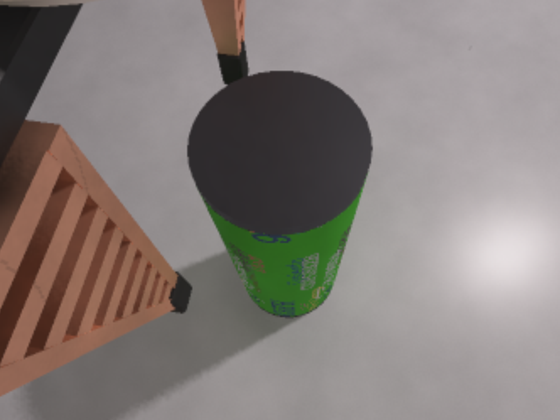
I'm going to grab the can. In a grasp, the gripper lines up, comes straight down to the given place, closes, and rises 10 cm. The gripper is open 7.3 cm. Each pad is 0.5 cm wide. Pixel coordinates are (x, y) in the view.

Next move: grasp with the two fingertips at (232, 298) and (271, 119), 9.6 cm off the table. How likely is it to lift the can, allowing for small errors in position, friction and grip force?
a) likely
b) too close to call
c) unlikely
b
